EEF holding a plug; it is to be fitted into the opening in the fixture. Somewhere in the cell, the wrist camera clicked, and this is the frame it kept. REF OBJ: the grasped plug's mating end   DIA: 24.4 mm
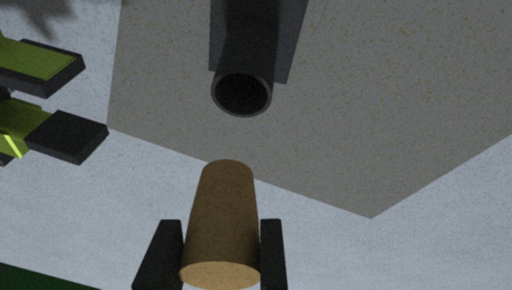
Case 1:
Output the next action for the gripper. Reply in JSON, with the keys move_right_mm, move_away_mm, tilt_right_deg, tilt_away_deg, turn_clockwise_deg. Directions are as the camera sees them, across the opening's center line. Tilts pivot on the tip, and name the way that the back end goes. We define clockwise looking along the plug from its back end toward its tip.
{"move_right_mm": -1.0, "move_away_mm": -6.2, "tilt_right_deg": -6, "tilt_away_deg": 1, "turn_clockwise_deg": 0}
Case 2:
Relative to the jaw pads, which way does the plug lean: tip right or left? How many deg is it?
0°
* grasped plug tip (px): [227, 175]
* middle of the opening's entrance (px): [241, 95]
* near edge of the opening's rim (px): [245, 74]
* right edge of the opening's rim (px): [267, 100]
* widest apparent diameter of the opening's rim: 54 px
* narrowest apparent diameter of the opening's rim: 41 px
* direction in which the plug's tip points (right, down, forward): [0.00, -0.75, 0.66]
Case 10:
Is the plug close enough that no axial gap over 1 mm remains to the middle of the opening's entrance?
no
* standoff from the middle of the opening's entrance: 40.5 mm
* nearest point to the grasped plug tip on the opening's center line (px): [226, 165]
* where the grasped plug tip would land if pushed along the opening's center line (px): [241, 105]
